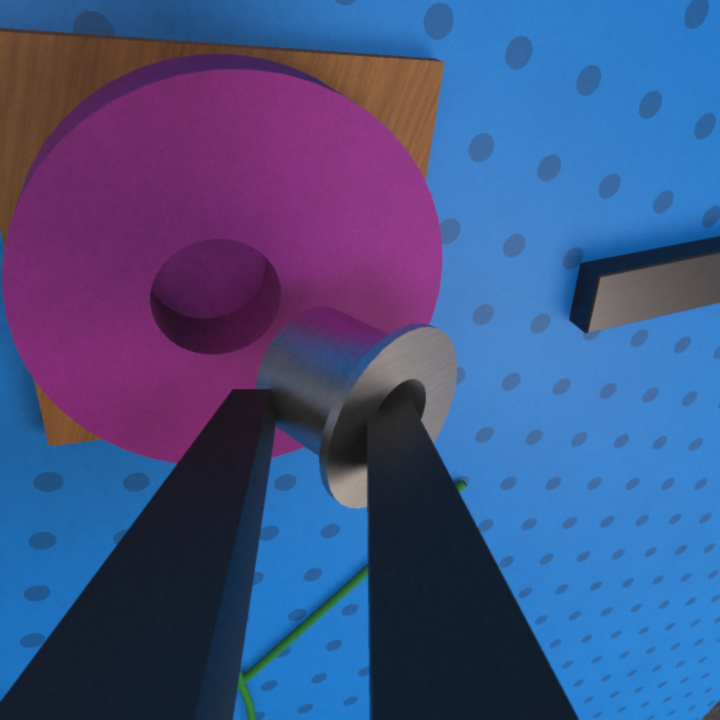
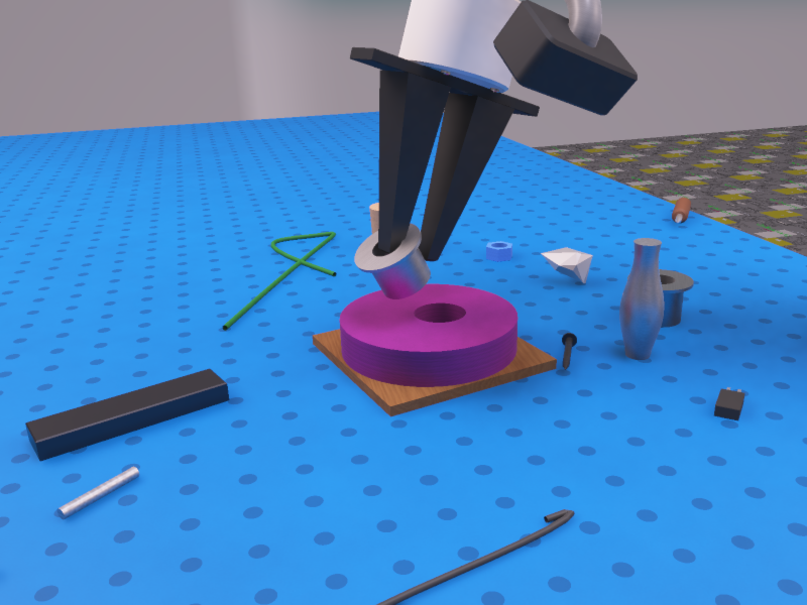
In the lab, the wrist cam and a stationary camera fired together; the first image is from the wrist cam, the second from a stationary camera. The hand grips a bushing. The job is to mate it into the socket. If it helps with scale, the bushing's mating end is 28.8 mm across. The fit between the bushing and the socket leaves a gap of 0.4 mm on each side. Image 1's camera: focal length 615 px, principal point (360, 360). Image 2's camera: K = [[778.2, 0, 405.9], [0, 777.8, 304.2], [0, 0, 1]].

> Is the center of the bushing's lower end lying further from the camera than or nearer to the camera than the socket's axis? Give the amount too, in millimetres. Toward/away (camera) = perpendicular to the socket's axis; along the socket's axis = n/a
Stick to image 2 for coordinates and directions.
1 mm nearer
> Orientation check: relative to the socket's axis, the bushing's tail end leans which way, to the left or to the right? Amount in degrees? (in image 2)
22 degrees left
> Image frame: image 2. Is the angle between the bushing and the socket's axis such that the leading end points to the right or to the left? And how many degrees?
22 degrees right
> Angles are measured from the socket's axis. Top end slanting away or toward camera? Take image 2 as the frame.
toward
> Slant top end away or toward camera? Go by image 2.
away
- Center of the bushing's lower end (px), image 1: (307, 368)
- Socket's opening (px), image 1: (218, 299)
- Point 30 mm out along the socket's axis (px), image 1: (241, 371)
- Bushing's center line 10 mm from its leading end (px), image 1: (339, 386)
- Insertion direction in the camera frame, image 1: [-0.33, -0.53, 0.78]
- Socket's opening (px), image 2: (439, 312)
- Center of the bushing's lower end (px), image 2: (406, 281)
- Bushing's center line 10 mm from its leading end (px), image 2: (399, 268)
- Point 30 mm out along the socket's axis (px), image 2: (439, 262)
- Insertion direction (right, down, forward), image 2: [0.03, 0.93, 0.37]
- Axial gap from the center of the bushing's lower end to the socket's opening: 19 mm
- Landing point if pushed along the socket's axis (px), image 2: (407, 313)
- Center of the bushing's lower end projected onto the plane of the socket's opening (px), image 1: (286, 324)
